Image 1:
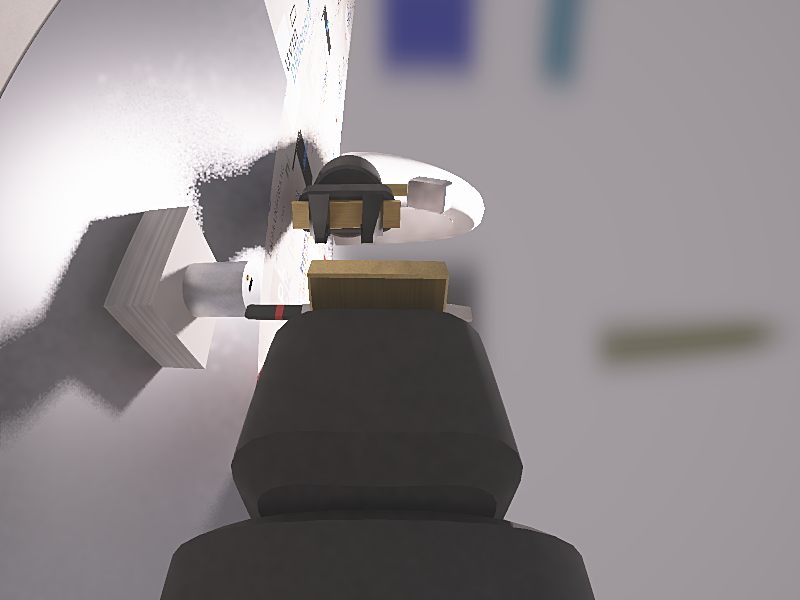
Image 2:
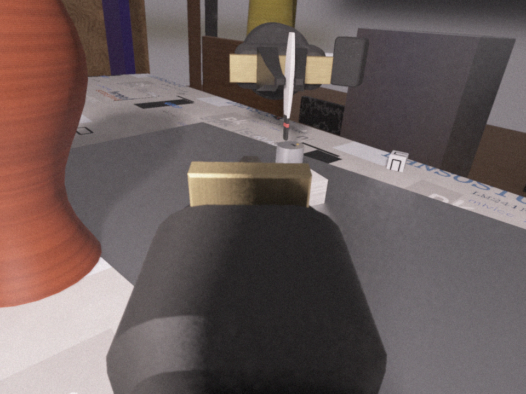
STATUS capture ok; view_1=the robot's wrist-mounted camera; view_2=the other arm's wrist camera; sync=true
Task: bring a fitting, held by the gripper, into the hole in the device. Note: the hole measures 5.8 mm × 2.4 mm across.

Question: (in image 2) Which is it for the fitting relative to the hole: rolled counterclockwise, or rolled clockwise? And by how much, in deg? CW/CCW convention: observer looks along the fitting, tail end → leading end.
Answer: Hard to tell from this view: somewhere between 21° clockwise and 12° counterclockwise. A closer look or another angle would help.
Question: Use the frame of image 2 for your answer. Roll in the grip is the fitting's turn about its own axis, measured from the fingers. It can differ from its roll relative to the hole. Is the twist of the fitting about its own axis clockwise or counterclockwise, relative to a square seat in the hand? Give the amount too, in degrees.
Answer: Unclear from this view: probably between 10° counterclockwise and 43° counterclockwise. A closer look or another angle would help.
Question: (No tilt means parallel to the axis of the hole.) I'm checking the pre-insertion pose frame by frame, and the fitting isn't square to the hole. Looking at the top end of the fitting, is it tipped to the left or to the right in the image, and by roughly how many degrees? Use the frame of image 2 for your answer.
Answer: To the left, about 2°
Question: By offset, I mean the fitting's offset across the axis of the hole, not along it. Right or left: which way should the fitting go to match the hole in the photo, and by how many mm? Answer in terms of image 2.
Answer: Right, 7 mm
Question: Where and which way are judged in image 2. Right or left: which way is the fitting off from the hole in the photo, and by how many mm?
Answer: Left, 7 mm
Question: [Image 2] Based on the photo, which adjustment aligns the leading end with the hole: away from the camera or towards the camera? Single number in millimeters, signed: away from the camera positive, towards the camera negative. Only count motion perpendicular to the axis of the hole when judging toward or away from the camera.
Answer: -9
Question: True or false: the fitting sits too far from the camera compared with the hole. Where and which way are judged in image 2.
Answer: True
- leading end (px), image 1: [246, 311]
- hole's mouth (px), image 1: [250, 284]
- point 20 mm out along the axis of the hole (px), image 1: [304, 283]
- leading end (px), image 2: [285, 139]
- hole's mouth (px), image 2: [293, 145]
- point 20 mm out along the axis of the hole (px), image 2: [296, 119]
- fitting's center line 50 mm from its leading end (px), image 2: [289, 73]
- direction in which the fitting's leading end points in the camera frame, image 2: [-0.03, 0.89, 0.46]
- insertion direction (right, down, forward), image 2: [-0.06, 0.89, 0.45]
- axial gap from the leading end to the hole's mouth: 1 mm
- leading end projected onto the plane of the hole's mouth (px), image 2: [285, 140]
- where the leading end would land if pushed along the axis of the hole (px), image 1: [244, 311]
